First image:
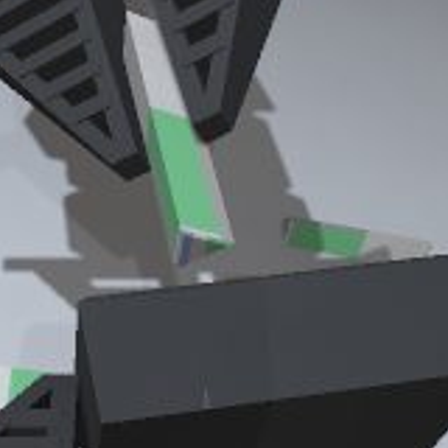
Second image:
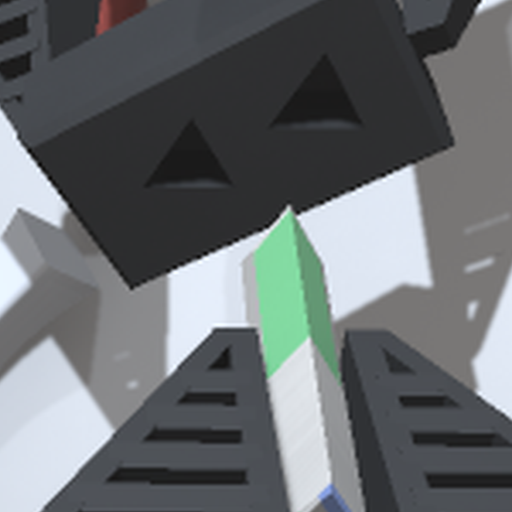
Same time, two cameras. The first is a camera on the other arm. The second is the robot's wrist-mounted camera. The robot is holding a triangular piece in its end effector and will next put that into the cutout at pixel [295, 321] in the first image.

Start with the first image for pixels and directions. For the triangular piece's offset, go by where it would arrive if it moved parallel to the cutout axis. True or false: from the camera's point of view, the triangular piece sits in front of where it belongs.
False
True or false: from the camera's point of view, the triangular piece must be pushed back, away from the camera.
False
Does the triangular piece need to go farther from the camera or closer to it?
Closer to the camera, by 1.9 mm.
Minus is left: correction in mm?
11.0 mm
